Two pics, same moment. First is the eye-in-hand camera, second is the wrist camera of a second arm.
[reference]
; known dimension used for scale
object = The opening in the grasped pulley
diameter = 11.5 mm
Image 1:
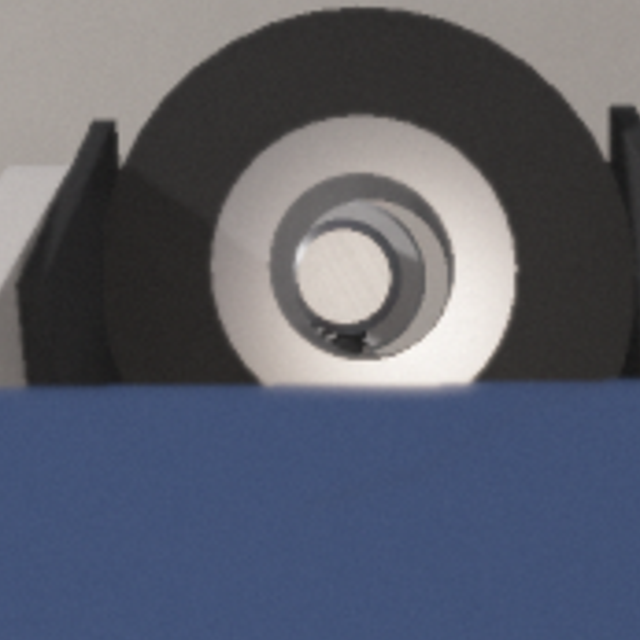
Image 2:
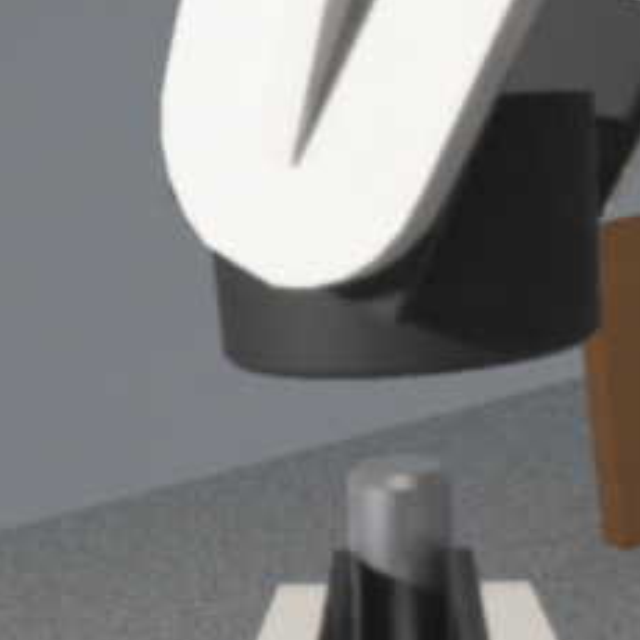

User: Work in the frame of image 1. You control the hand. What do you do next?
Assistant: Shift the grasped pulley 2.1 mm to the left. Then push it straight on.
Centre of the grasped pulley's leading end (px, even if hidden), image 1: (370,276)
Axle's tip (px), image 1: (343,276)
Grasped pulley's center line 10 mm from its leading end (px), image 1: (366,271)
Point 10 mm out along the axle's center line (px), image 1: (342,276)
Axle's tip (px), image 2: (399,465)
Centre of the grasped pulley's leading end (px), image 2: (409,344)
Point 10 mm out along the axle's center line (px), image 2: (397,354)
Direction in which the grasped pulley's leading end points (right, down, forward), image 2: [0.09, 0.97, 0.24]
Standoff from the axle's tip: 10.6 mm
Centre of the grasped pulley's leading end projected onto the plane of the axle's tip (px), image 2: (411,459)
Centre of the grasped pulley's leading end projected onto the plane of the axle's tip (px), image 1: (370,276)
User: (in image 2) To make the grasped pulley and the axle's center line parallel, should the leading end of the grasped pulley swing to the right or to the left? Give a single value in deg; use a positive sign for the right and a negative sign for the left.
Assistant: -3
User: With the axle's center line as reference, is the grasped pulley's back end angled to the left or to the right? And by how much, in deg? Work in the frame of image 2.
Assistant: 3° left
